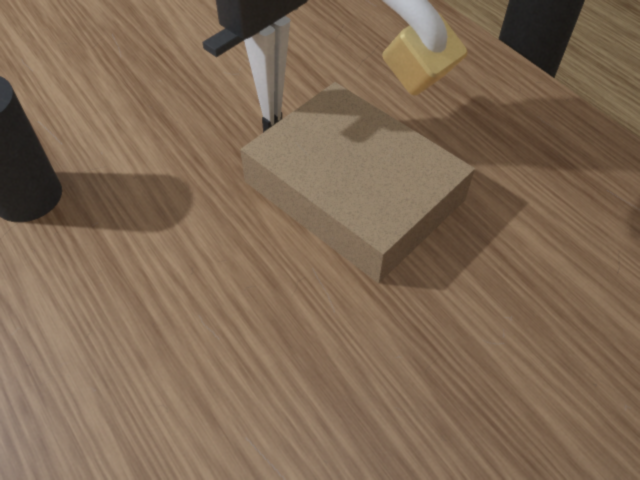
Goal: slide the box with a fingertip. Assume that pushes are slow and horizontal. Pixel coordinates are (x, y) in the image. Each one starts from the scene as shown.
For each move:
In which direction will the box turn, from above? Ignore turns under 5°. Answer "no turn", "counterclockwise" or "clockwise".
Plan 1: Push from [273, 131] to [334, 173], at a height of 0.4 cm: no turn
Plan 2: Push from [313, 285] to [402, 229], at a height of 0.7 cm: counterclockwise
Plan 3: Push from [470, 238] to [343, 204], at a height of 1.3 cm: clockwise
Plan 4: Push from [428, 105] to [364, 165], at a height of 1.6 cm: no turn
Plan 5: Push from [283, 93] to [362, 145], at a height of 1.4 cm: clockwise
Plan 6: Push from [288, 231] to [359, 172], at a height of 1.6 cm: no turn
